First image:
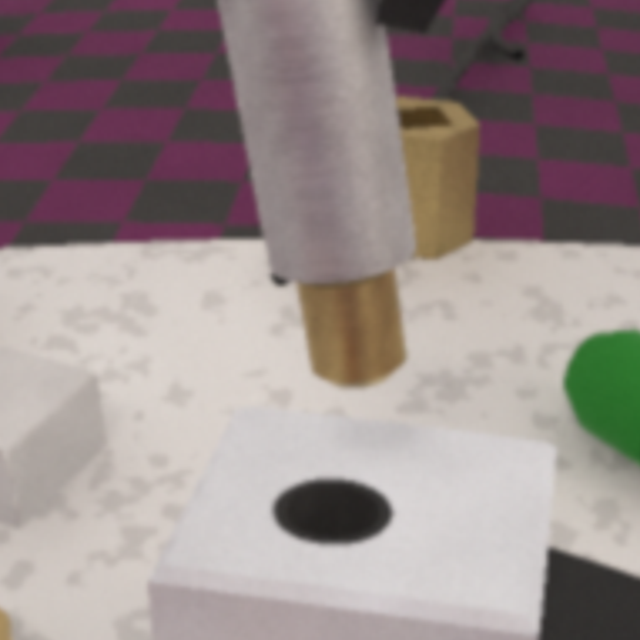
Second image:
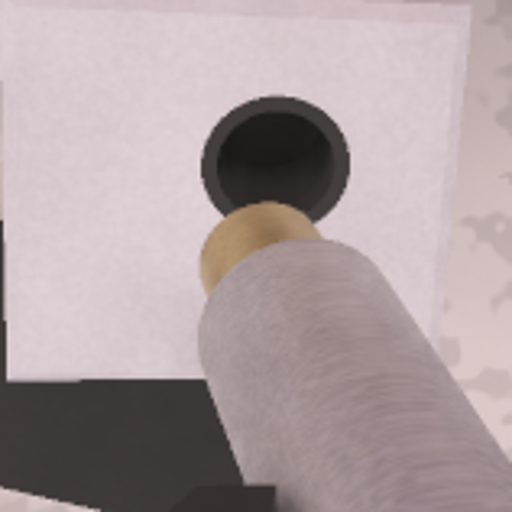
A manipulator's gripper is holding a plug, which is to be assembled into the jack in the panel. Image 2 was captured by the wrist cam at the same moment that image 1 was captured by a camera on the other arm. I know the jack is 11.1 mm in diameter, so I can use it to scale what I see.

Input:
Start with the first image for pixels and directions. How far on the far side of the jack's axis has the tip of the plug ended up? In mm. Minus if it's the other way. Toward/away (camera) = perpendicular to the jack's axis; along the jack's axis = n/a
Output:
0.5
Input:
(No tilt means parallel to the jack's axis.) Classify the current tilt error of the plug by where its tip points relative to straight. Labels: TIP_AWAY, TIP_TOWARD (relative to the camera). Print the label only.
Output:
TIP_TOWARD
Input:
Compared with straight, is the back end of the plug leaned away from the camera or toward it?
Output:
Away from the camera
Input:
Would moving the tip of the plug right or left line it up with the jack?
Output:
left
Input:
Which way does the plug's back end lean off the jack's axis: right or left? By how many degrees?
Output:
9° left
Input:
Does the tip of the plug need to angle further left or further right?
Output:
Further left
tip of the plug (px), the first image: (360, 373)
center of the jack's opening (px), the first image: (332, 510)
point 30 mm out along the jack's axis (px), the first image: (338, 272)
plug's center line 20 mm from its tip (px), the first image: (333, 201)
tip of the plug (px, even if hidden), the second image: (258, 253)
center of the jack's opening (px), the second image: (276, 166)
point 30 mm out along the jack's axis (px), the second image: (300, 310)
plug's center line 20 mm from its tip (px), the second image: (318, 369)
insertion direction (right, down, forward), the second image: [-0.15, -0.37, 0.92]
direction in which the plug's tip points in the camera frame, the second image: [-0.31, -0.37, 0.88]
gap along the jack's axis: 17.8 mm
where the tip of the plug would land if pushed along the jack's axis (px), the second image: (248, 174)
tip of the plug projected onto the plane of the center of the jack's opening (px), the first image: (355, 509)
